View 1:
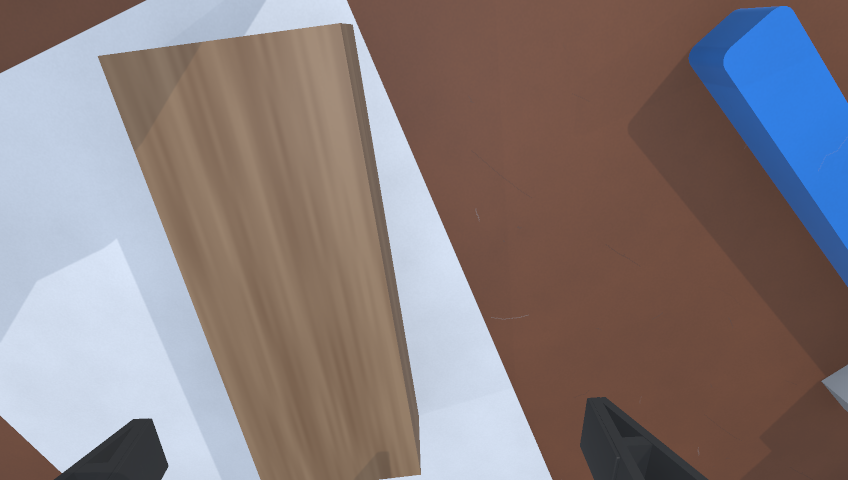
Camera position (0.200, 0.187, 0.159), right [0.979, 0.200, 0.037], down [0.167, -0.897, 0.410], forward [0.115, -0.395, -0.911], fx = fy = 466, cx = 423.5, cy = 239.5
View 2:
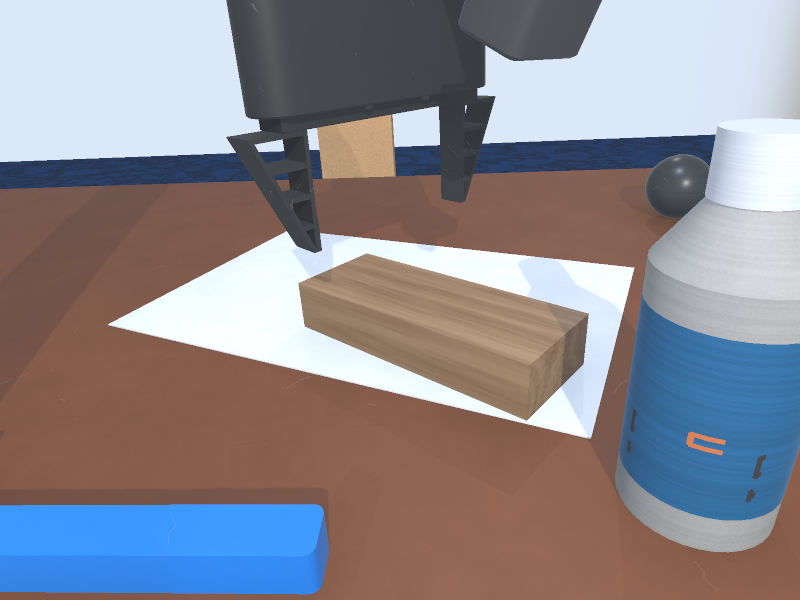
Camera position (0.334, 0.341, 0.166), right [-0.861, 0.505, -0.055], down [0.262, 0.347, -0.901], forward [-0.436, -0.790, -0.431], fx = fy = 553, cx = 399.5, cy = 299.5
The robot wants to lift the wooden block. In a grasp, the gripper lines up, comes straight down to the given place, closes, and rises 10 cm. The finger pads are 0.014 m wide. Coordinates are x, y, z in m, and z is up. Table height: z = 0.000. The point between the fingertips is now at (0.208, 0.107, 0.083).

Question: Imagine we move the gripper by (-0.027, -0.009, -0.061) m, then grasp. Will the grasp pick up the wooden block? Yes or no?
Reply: Yes
